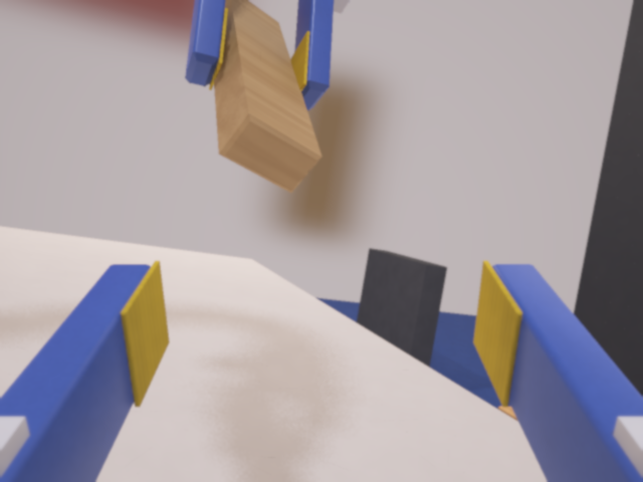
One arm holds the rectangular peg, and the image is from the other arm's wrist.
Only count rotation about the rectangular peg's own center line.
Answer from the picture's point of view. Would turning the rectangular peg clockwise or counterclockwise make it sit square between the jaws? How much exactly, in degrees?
Counterclockwise, 19.6°
